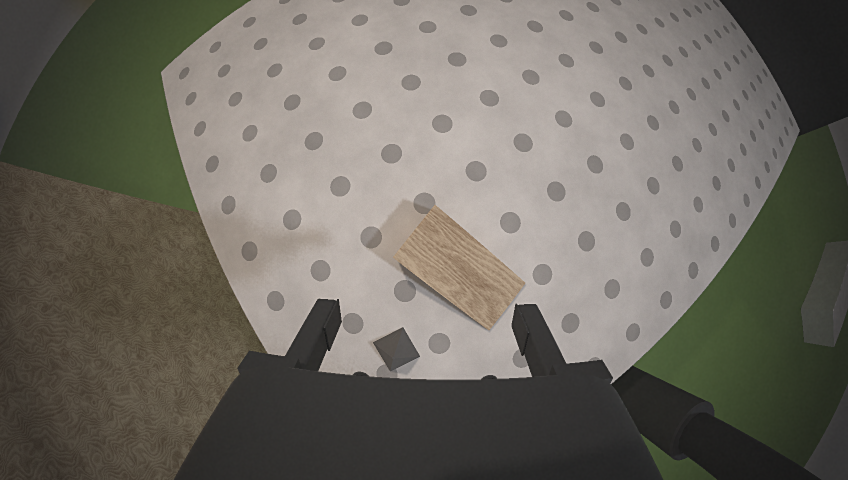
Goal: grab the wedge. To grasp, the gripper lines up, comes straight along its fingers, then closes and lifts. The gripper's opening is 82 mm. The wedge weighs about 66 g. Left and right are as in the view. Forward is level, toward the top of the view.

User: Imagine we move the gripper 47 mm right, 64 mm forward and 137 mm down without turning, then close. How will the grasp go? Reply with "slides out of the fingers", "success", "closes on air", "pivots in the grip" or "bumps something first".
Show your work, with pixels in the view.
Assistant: Open fingertips: [434, 216] and [522, 219]
Their height above the table: 12 mm
Way in: a finger hits the wedge at [422, 230].
Answer: bumps something first
